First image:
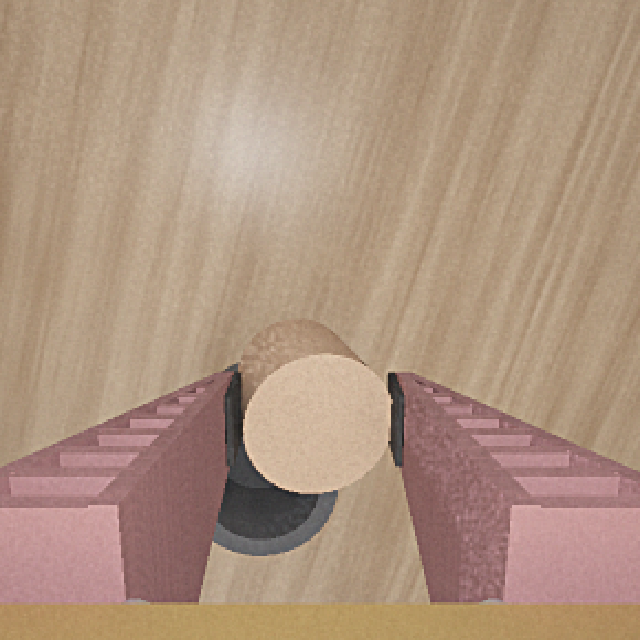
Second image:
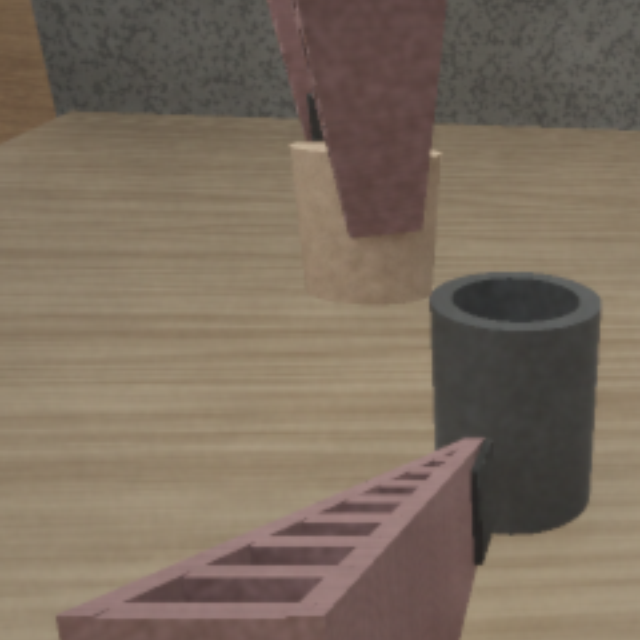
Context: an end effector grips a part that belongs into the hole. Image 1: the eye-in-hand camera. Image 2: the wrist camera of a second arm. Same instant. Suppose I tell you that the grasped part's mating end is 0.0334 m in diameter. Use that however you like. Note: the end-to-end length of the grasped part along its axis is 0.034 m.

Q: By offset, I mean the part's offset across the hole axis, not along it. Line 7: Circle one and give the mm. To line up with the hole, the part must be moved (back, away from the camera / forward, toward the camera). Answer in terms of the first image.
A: Back, away from the camera, 35.2 mm
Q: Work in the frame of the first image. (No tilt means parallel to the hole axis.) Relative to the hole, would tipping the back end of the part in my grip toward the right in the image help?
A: No
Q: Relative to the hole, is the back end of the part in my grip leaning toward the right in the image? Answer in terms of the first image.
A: Yes
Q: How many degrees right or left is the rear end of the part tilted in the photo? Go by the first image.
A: 6° right.
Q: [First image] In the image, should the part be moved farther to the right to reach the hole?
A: No
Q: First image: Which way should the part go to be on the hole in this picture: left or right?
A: left
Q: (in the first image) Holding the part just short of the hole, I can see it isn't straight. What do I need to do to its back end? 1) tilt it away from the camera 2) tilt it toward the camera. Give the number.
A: 2
